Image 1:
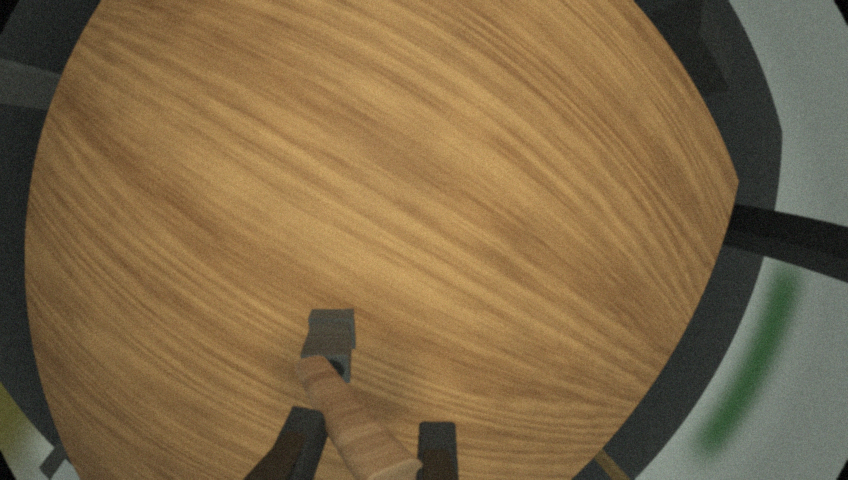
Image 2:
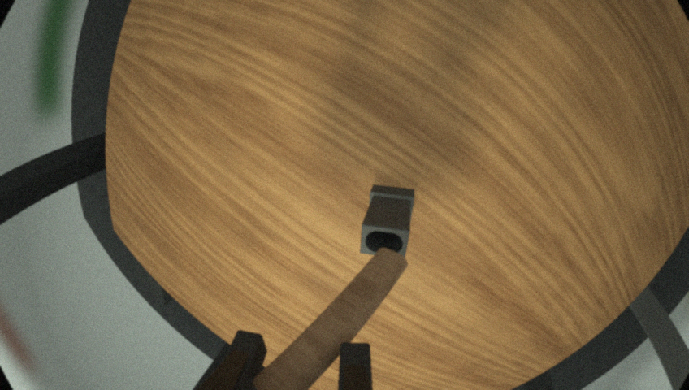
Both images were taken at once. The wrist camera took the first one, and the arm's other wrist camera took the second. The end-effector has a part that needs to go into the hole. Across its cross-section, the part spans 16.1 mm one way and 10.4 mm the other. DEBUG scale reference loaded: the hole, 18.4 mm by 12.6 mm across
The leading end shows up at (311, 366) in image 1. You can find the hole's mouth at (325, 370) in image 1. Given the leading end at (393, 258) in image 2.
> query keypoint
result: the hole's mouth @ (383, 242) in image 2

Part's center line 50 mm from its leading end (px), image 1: (349, 422)
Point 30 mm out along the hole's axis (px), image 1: (318, 413)
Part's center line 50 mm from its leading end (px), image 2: (323, 340)
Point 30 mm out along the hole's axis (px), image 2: (374, 286)
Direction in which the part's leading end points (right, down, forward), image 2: [0.60, -0.47, 0.65]
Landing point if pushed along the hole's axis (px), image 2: (393, 252)
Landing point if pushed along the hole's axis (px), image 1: (313, 361)

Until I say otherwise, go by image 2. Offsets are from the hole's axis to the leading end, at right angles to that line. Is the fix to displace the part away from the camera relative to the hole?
No

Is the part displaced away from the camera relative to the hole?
Yes

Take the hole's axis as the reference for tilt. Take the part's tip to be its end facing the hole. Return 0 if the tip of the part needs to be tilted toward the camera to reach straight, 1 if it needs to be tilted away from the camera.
1

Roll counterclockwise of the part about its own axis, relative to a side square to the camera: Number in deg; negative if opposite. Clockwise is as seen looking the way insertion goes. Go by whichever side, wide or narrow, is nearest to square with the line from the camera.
21

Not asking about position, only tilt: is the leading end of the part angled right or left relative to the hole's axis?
Right

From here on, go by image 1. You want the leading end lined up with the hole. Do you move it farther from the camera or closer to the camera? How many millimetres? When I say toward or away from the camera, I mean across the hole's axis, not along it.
Farther, 3 mm

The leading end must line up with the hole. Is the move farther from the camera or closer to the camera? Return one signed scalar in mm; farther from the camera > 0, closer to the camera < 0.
3
